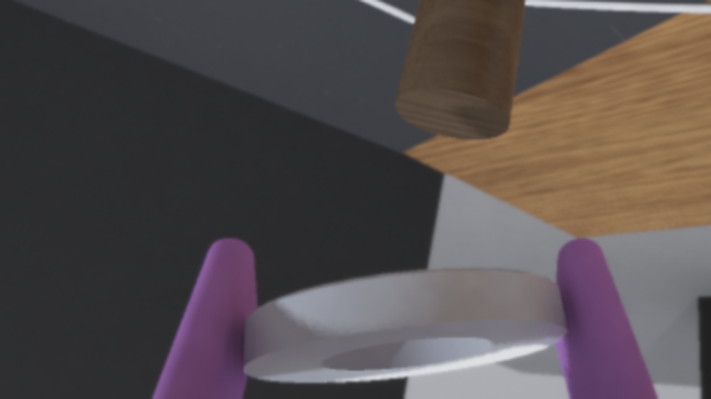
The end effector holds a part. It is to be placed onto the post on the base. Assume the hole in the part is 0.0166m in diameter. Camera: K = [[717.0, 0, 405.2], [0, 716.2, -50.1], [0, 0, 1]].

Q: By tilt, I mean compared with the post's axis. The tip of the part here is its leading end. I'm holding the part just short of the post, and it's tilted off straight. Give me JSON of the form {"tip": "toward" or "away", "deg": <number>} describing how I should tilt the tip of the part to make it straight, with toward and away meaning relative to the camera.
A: {"tip": "toward", "deg": 2}

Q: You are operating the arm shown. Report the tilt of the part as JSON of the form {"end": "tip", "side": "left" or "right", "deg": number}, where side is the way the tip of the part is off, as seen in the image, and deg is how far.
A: {"end": "tip", "side": "left", "deg": 18}

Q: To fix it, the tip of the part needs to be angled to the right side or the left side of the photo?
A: It needs to be angled to the right side.

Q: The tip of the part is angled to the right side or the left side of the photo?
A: It is angled to the left side.

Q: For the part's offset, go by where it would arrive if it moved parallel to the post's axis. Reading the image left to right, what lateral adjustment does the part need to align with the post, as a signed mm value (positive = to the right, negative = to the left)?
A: +1.3 mm

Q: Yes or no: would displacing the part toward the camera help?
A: No

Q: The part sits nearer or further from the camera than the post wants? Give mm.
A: Nearer, 6.6 mm.
